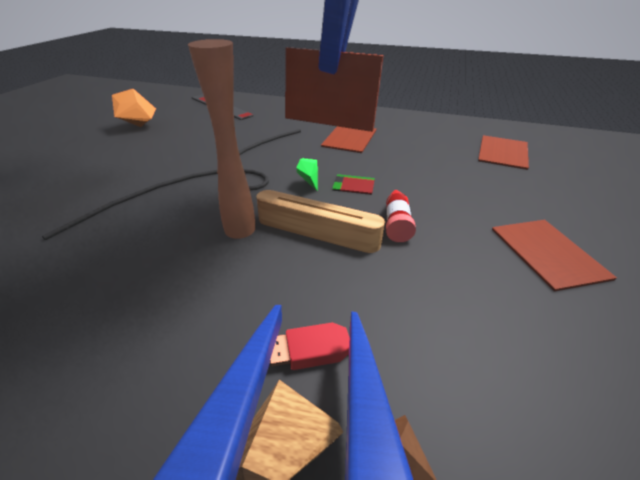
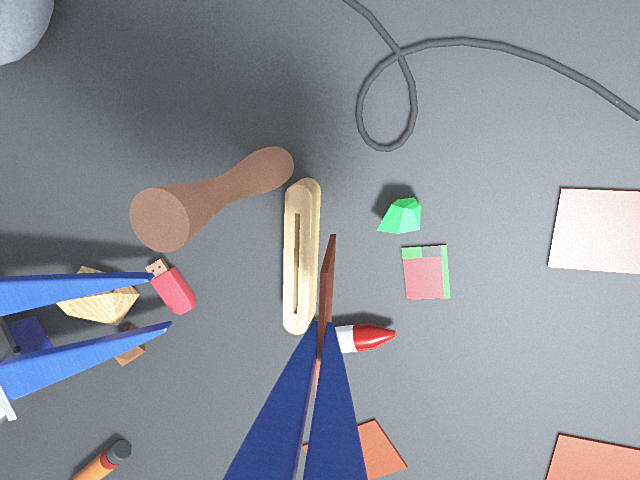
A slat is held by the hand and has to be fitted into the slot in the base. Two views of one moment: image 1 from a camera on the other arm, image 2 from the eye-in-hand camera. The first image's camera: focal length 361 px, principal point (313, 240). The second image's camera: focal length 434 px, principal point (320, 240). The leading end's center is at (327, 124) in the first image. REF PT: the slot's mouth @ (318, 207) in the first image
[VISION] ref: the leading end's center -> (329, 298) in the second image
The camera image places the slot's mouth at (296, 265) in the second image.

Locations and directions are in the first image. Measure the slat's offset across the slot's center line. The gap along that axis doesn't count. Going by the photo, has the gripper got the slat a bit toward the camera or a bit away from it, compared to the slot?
A bit away from the camera, 29 mm.
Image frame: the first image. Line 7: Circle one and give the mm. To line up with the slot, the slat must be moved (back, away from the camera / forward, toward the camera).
Forward, toward the camera, 29 mm
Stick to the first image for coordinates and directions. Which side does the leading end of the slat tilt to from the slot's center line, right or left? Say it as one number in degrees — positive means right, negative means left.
-2
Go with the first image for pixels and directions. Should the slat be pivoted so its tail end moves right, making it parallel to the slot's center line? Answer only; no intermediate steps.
No
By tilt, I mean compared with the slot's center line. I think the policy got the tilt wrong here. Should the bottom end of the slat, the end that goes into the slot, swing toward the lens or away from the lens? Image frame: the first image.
away
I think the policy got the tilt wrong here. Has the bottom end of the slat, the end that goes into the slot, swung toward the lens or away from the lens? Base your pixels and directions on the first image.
toward
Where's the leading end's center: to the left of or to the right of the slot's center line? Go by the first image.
Right
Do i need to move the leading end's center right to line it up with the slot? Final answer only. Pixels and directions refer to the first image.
No
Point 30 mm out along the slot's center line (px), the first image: (318, 165)
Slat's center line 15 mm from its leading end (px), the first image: (329, 99)
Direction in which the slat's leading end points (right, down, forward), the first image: [-0.05, 0.85, 0.52]
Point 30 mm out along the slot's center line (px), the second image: (278, 288)
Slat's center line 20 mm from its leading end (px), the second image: (325, 320)
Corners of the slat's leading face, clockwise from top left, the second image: (330, 234), (336, 234), (329, 356), (324, 355)
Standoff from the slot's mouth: 44 mm
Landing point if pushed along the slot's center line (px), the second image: (347, 261)
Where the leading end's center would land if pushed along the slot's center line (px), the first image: (326, 185)
